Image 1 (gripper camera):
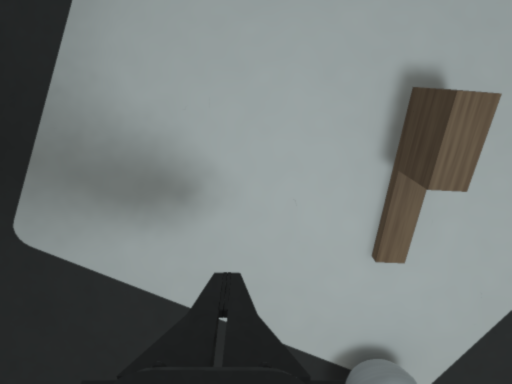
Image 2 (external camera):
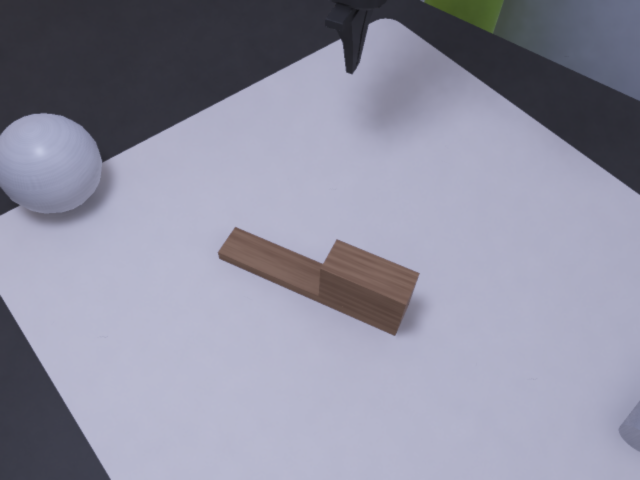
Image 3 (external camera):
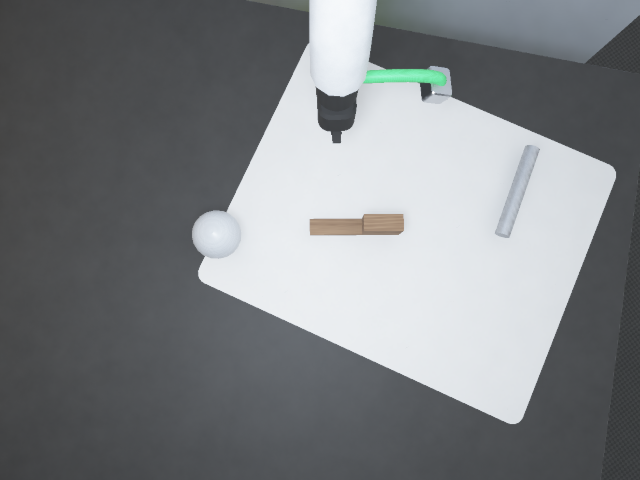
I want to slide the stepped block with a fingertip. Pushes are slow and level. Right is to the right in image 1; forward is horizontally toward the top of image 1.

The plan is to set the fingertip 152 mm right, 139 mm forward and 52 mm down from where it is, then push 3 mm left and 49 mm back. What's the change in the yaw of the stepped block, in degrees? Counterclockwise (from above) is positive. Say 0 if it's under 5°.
0
